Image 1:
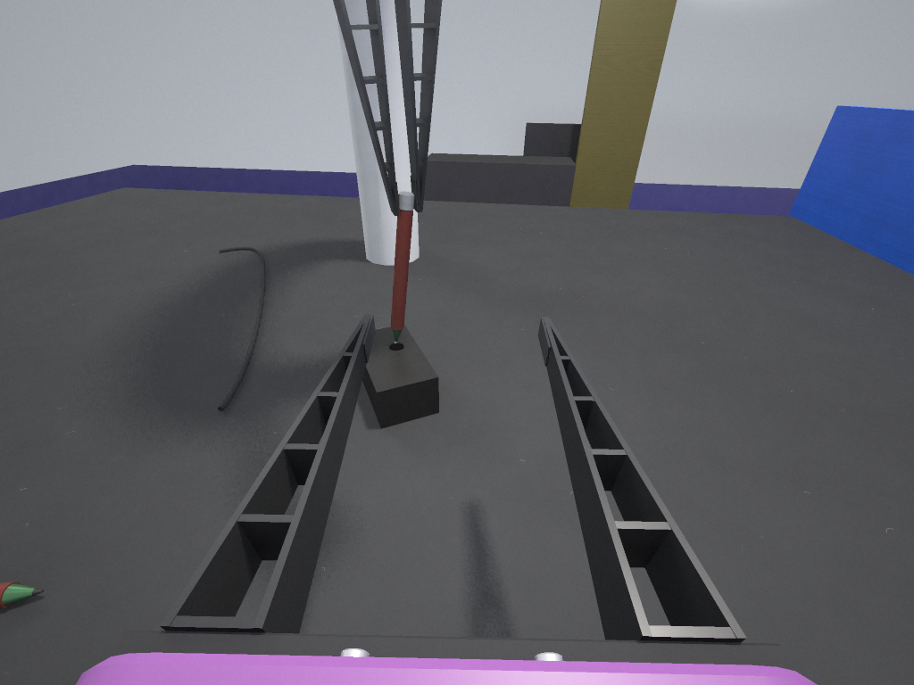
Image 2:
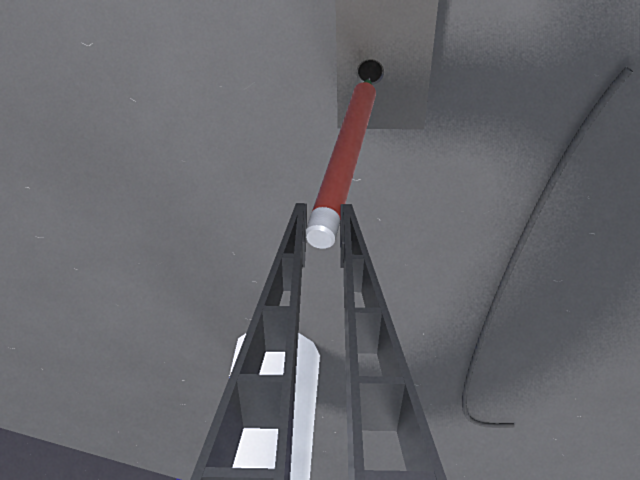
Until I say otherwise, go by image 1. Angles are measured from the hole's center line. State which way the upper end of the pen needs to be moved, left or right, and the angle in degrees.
Left, 7 degrees
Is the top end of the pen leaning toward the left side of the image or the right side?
Right side
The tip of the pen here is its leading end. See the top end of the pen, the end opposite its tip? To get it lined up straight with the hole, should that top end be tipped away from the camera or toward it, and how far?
Toward the camera, 2 degrees.
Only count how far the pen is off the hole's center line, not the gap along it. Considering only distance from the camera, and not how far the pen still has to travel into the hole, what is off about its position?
It is too far from the camera
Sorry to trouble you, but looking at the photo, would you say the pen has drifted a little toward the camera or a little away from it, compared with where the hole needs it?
away
